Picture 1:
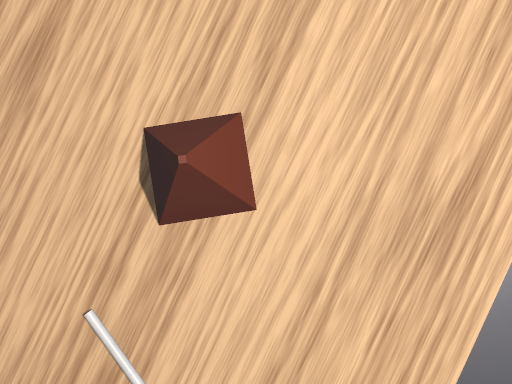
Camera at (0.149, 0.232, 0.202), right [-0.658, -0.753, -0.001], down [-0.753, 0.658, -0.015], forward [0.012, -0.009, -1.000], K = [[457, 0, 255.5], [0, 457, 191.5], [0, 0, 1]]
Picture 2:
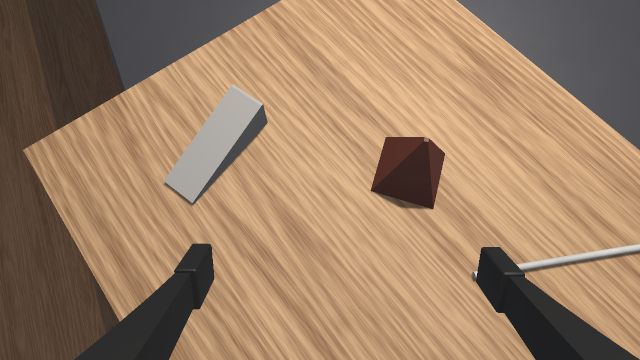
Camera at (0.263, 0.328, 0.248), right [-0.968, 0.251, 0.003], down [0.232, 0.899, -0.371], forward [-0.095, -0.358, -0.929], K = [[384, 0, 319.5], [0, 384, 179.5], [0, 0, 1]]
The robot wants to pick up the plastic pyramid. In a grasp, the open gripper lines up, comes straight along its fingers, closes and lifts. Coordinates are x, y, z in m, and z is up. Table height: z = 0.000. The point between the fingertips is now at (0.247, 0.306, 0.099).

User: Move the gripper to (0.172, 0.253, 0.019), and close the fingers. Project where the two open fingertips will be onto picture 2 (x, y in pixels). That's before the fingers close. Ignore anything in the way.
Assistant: (347, 172) and (505, 174)

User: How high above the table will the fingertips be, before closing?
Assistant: 0.019 m

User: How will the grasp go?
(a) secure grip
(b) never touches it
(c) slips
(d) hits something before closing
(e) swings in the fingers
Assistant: c

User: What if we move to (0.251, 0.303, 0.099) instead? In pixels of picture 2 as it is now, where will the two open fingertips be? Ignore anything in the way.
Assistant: (200, 255) and (463, 258)

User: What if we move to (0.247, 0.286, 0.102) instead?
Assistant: (203, 209) and (459, 212)

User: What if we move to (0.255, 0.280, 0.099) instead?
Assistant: (185, 204) and (435, 207)

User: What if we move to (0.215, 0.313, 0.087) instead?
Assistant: (298, 263) and (544, 265)
